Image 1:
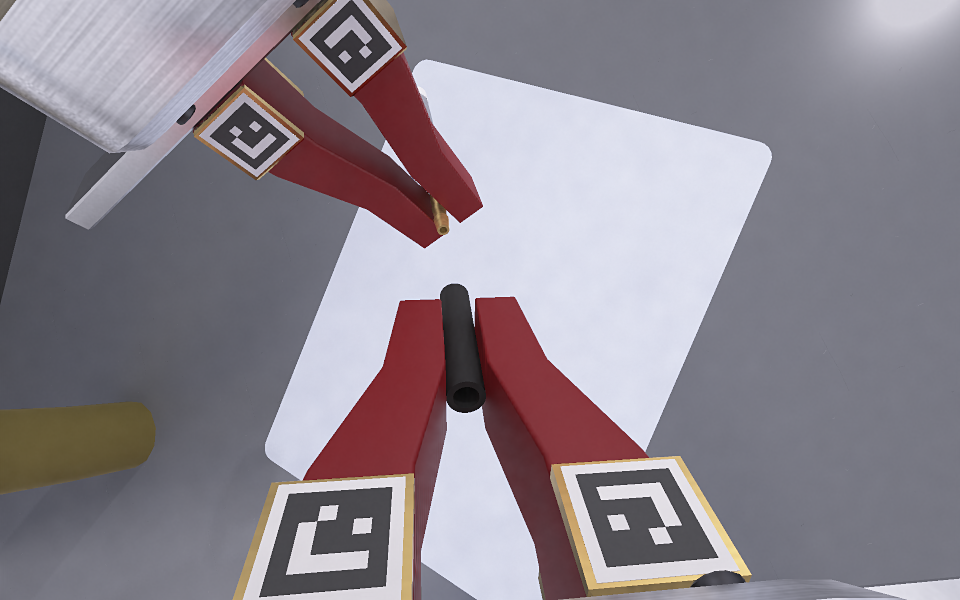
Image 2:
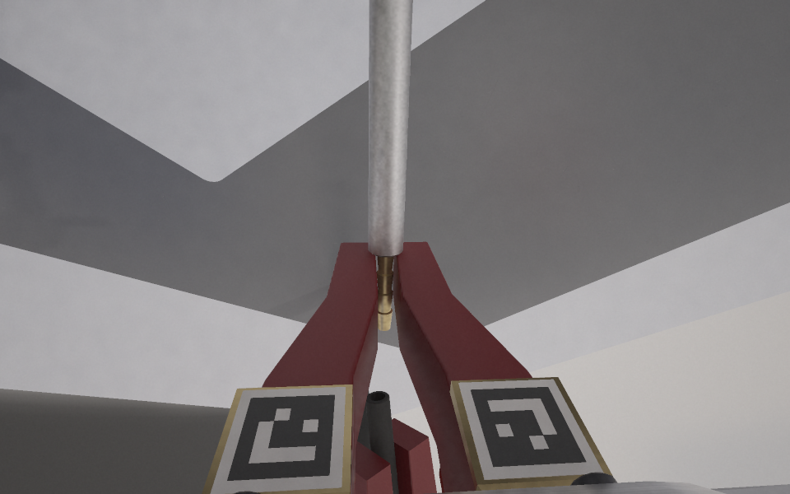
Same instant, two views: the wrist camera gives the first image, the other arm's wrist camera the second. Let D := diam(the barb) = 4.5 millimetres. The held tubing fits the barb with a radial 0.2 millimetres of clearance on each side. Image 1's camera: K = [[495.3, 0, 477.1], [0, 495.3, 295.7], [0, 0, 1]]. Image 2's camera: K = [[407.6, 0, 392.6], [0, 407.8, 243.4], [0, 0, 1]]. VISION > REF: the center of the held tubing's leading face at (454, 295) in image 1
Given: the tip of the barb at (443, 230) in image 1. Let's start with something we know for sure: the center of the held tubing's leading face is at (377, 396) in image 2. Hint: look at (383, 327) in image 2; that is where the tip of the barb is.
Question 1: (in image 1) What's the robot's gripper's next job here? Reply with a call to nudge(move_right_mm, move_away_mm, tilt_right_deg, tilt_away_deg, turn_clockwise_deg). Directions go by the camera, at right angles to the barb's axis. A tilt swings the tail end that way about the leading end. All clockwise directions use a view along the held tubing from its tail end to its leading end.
nudge(0.7, -1.9, 2, 15, 0)
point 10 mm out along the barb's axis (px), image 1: (447, 251)
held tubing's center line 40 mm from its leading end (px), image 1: (466, 397)
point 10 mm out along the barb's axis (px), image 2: (383, 356)
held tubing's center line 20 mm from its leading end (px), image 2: (383, 456)
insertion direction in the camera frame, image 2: [0.03, -0.92, -0.38]
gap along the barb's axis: 26 mm
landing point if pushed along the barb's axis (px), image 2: (378, 324)
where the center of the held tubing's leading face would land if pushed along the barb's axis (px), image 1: (442, 235)
